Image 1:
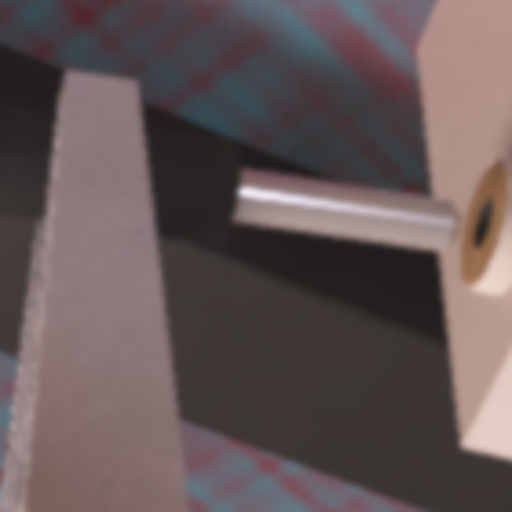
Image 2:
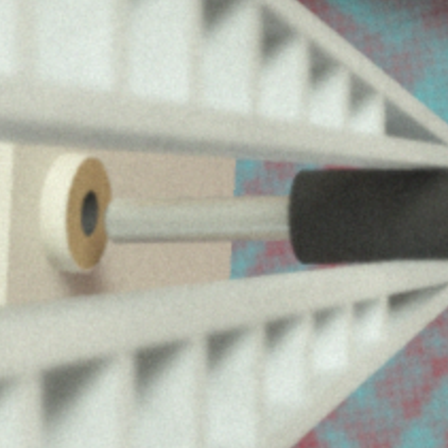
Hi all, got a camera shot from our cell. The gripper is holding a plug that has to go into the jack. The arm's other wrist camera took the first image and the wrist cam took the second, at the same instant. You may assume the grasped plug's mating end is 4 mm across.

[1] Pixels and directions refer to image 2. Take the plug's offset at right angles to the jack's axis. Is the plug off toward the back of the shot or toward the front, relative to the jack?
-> Toward the front

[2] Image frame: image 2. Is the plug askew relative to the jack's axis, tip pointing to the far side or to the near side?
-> Far side

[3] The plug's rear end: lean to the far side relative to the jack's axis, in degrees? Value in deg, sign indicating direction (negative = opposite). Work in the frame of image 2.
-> -4.3

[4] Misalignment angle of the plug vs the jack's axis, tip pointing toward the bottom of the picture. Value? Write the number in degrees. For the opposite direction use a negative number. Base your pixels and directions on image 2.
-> +3.7

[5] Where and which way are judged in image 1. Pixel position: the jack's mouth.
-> (483,223)

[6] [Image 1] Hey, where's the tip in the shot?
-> (454,226)

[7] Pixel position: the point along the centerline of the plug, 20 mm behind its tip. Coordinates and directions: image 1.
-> (202,189)

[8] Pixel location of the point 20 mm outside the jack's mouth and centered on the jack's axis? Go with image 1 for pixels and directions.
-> (241,162)

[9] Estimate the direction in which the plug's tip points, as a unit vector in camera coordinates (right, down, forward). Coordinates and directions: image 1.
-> [0.99, 0.15, 0.09]

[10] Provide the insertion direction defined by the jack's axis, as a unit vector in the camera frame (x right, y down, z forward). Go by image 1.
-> [0.97, 0.24, 0.07]

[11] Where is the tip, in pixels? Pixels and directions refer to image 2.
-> (110,221)

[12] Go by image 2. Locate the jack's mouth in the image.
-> (89,213)

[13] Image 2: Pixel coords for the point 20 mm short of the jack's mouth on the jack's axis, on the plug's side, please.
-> (306,223)

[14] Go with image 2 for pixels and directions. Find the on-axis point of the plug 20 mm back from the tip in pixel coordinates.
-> (326,216)

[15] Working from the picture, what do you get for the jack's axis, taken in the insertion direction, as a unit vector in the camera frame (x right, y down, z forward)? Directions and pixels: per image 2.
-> [-1.00, -0.04, 0.06]

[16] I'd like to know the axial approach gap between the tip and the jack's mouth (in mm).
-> 2.9

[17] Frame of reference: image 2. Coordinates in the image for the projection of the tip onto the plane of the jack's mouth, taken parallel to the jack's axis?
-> (78,220)

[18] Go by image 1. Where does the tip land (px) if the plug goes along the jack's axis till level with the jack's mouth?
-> (489,235)

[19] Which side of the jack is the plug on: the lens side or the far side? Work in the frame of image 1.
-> the lens side

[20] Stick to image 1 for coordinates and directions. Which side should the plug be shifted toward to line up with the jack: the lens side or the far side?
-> the far side
